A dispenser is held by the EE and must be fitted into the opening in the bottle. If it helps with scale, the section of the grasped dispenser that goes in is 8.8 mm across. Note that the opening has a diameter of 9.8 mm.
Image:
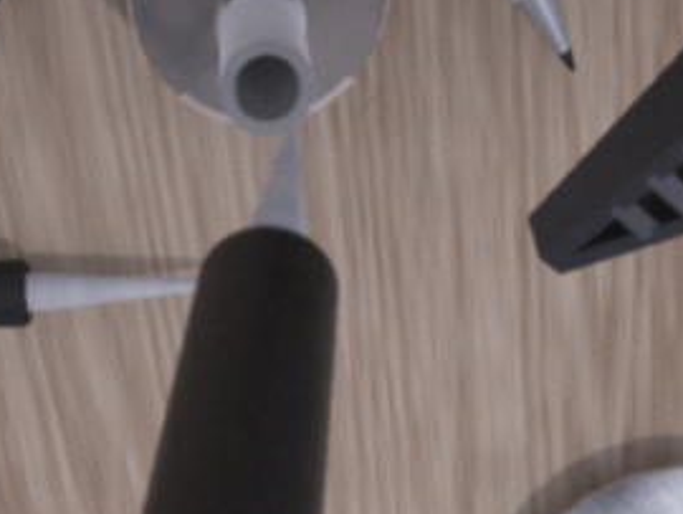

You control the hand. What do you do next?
Swing the dispenser's back end 5° right and 7° up in the image, pivoting on its tip. Move the dispenser 2.7 mm left. Then slide it straight in.

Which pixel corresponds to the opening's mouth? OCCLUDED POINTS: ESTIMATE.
x=266, y=88

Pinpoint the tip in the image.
x=291, y=134

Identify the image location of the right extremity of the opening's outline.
x=300, y=88

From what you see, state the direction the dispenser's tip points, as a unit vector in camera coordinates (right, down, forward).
[0.12, -0.57, 0.82]

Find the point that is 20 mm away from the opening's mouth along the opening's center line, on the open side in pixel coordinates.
x=269, y=122

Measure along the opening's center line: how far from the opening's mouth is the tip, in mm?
Unclear from nearly end-on: probably 18 to 43 mm. A look from the side would settle it.

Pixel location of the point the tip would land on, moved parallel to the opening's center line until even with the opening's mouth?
x=285, y=89

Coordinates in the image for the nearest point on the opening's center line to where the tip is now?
x=270, y=133

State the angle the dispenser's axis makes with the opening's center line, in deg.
9
